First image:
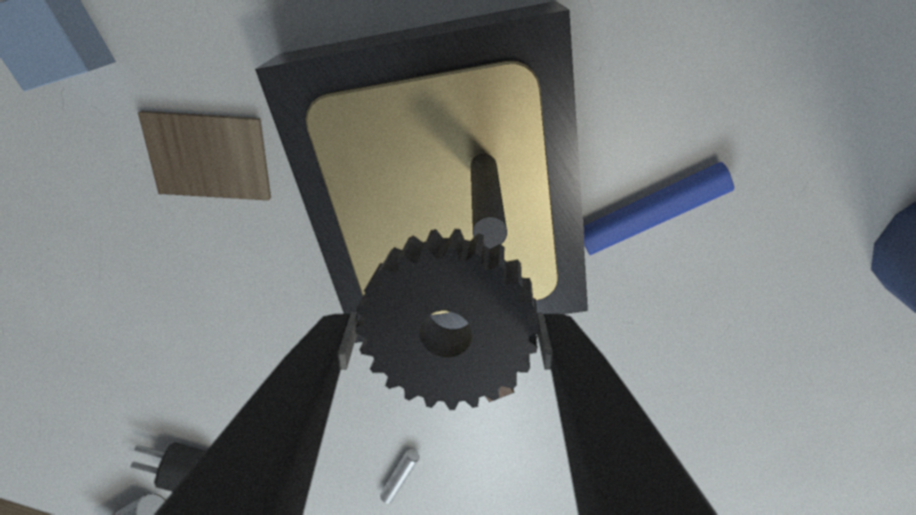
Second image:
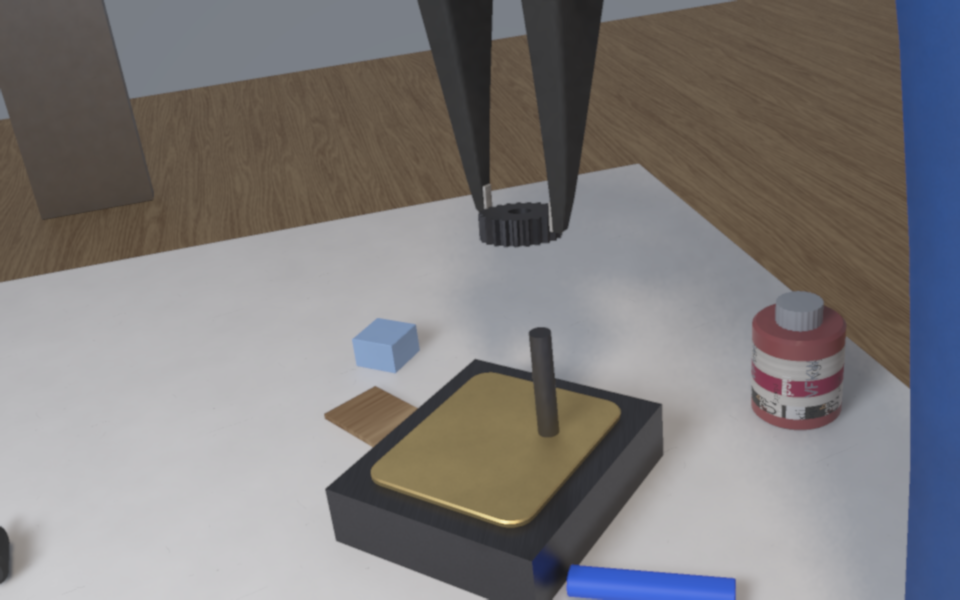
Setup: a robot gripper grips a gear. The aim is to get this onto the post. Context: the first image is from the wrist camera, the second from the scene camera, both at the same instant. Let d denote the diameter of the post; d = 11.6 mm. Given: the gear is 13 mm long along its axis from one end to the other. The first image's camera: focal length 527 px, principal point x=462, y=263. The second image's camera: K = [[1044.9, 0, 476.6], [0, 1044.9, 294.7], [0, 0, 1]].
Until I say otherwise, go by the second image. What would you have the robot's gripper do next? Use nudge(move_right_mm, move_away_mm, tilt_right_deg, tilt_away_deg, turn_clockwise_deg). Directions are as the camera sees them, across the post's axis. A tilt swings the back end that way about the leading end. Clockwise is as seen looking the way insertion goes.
nudge(5.1, -11.7, -2, -10, 0)
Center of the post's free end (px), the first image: x=490, y=233
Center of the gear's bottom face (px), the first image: x=451, y=307
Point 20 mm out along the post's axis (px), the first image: x=493, y=265
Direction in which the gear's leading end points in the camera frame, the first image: [0.08, -0.39, 0.92]
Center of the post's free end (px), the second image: x=539, y=332
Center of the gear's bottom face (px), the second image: x=520, y=236
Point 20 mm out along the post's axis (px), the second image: x=536, y=297
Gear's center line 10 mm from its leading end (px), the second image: x=519, y=217
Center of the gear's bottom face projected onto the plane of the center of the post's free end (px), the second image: x=528, y=322
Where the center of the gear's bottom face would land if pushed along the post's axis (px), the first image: x=454, y=219
